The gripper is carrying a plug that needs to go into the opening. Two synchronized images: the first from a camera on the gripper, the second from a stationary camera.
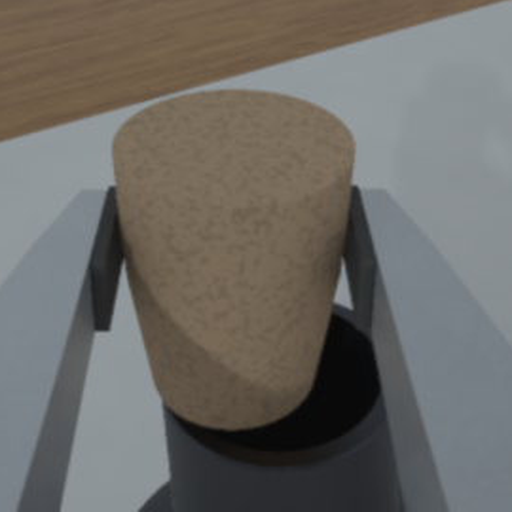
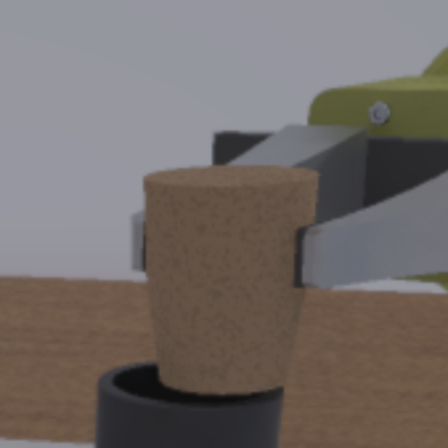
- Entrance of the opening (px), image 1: (280, 369)
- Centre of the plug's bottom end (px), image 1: (233, 365)
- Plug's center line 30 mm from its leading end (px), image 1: (234, 190)
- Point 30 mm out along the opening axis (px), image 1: (274, 197)
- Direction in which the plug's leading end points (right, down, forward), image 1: [-0.02, 0.92, 0.40]
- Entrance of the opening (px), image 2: (189, 382)
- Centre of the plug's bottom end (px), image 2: (223, 379)
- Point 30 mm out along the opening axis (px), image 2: (201, 224)
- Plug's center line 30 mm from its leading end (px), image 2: (228, 217)
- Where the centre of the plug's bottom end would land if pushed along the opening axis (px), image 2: (222, 388)
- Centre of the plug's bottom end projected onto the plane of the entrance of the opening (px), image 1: (234, 375)
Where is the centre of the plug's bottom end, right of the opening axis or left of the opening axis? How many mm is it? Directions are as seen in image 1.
Left, 6.9 mm
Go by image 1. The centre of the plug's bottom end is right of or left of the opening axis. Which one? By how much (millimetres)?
Left, 6.9 mm
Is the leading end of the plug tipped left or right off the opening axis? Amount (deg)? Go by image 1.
Left, 3 degrees
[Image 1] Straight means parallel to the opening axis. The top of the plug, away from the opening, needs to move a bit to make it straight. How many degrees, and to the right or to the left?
3° to the left
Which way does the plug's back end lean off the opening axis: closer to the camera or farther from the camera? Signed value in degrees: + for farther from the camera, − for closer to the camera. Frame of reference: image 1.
0
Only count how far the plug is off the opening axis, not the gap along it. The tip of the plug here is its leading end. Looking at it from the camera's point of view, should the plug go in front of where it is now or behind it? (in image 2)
behind
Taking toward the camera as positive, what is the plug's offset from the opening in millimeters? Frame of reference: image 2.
3.0 mm
